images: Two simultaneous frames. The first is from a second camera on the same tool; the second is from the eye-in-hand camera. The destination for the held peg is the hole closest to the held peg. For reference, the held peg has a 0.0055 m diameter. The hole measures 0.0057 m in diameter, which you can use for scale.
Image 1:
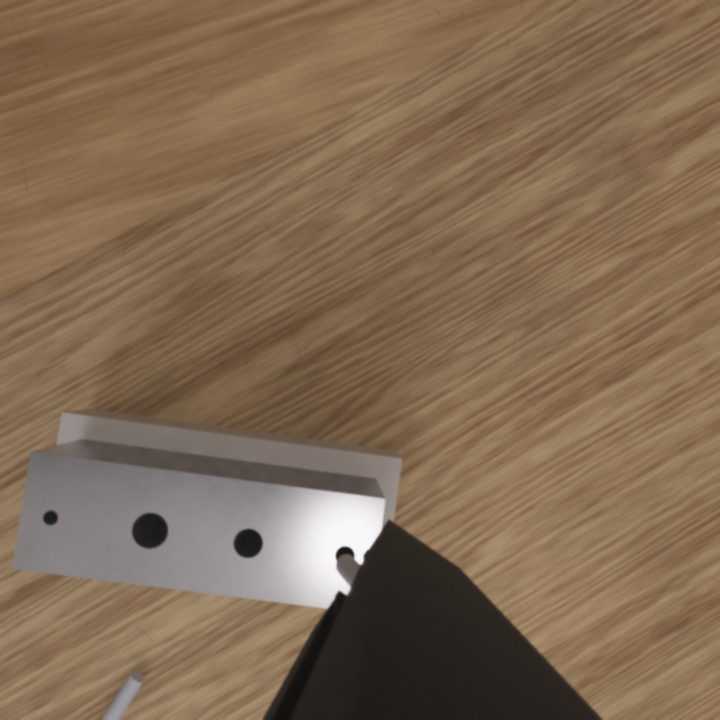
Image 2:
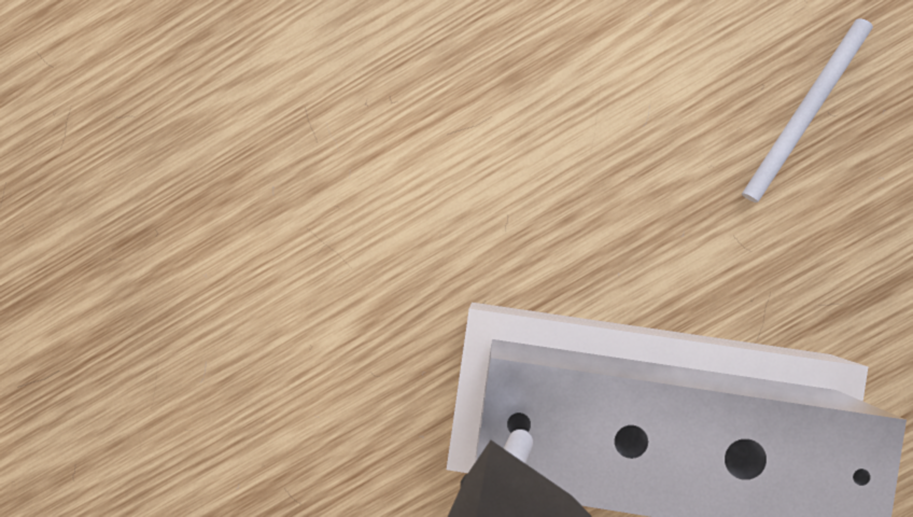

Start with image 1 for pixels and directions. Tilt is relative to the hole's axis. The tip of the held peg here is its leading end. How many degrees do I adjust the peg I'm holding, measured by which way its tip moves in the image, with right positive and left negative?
11°
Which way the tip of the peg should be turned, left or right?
It should be turned to the right.
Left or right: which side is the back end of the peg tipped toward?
Right
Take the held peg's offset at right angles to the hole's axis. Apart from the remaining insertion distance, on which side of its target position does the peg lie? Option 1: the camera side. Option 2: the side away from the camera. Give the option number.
1
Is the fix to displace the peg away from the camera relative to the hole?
Yes
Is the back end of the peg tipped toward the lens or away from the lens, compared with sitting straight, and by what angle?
Toward the lens, 4°
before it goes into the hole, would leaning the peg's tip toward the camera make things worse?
no
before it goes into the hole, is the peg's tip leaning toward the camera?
no
